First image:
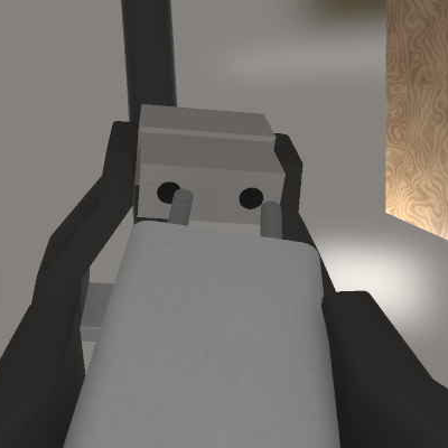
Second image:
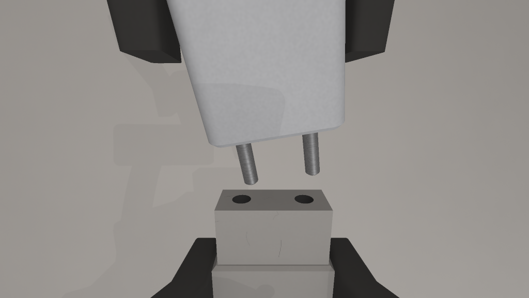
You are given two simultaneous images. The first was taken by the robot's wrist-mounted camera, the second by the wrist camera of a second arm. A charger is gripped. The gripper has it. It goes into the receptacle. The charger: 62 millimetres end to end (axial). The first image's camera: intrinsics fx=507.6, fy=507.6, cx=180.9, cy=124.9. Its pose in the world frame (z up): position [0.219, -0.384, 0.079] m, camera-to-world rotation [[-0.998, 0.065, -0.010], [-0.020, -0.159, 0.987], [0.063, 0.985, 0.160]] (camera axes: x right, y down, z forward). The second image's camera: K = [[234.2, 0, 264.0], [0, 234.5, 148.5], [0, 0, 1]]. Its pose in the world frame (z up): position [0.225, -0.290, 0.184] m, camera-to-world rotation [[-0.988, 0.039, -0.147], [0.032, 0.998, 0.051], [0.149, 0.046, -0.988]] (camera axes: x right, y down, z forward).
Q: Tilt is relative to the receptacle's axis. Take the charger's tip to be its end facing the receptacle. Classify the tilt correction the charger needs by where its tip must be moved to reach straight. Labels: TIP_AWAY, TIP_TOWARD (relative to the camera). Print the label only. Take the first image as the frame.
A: TIP_AWAY
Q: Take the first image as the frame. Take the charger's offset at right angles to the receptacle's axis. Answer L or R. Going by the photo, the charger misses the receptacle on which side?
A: R
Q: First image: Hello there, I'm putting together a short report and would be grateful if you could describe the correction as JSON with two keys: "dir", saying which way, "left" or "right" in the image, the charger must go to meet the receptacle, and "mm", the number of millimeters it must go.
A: {"dir": "left", "mm": 3}
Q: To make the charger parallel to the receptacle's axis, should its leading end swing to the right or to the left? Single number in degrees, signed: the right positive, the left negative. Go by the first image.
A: -12.3
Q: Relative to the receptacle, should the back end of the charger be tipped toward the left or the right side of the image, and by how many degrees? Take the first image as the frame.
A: Toward the right side, 12.3 degrees
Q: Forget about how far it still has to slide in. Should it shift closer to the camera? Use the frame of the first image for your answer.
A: No
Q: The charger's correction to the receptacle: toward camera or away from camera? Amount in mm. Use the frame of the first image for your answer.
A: Away from camera, 1 mm.
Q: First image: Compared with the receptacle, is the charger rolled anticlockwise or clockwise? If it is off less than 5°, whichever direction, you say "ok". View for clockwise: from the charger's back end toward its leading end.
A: ok
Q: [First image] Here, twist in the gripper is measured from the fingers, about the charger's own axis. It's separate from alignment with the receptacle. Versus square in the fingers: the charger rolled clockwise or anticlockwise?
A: Clockwise
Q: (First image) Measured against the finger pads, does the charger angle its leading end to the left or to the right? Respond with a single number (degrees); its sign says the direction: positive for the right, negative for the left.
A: 9.6
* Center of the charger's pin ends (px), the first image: [227, 200]
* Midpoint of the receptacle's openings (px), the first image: [210, 195]
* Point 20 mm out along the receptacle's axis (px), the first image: [219, 246]
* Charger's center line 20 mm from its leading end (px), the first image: [219, 273]
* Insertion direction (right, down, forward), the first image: [-0.03, -0.36, 0.93]
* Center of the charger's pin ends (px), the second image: [281, 177]
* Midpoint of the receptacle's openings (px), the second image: [272, 199]
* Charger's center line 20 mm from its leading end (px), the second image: [273, 116]
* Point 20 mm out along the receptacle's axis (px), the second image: [273, 134]
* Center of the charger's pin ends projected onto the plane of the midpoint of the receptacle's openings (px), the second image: [281, 195]
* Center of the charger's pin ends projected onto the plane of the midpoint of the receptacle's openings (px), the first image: [224, 187]
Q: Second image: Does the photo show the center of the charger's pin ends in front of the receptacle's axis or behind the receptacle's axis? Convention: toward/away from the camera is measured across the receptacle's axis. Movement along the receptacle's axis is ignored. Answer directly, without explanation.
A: Behind
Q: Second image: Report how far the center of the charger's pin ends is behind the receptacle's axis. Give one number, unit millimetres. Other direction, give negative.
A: 3
